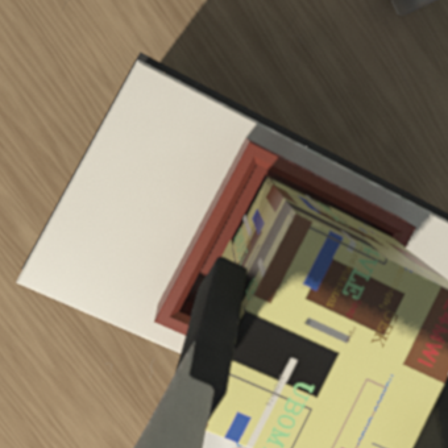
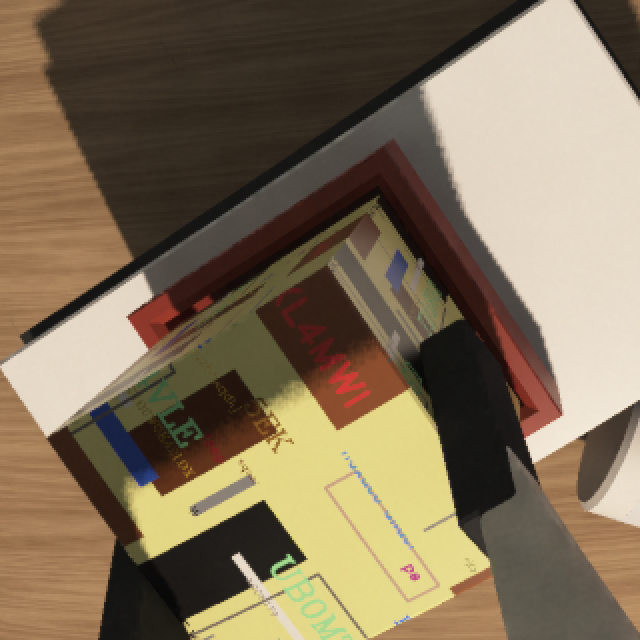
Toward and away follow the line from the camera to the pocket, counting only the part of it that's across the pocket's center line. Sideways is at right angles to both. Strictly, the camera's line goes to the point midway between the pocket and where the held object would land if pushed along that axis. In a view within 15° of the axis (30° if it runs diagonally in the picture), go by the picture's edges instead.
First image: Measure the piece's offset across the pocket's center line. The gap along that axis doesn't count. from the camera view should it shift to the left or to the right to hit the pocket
to the left
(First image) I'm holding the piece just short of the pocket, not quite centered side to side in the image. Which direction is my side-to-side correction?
Leftward.
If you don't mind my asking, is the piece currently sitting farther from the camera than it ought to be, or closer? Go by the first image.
farther
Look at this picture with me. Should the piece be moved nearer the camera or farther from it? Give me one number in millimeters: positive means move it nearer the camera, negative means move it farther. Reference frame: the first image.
+1.3 mm
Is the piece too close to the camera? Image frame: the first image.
No.
